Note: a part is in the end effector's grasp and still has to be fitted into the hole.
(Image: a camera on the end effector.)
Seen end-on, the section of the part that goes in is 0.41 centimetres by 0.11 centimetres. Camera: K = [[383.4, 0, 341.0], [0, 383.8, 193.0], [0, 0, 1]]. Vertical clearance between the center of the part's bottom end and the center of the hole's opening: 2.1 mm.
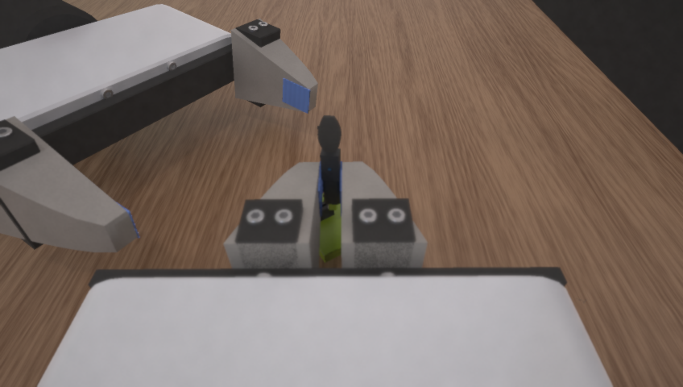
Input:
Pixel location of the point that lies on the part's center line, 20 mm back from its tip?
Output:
(331, 173)
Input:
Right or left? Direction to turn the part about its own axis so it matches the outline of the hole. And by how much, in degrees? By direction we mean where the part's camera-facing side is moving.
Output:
Hard to tell from this view: somewhere between 20° right and 54° right. I'd look again from closer, or from another side.
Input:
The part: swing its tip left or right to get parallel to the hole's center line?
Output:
Right
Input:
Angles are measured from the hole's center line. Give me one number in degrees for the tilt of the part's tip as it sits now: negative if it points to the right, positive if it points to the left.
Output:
+2°
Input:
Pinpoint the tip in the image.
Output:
(332, 209)
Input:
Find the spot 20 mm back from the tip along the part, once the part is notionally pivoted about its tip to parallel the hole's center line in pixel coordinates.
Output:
(329, 174)
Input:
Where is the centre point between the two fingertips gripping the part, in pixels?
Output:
(331, 174)
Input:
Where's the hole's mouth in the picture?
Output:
(322, 205)
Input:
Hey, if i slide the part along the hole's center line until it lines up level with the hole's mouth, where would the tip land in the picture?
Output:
(332, 212)
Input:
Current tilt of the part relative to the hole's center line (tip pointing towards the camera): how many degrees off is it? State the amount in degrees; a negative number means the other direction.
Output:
1
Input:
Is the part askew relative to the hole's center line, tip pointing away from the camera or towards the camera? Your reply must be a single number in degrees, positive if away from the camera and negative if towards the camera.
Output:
-1
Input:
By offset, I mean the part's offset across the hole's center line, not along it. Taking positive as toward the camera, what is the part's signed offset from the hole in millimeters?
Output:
+4.6 mm
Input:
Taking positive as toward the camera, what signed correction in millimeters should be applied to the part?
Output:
-4.6 mm
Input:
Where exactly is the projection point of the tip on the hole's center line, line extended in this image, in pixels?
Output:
(322, 202)
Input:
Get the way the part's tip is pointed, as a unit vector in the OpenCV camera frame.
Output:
[0.01, 0.72, 0.69]
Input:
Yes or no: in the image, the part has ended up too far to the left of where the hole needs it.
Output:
No
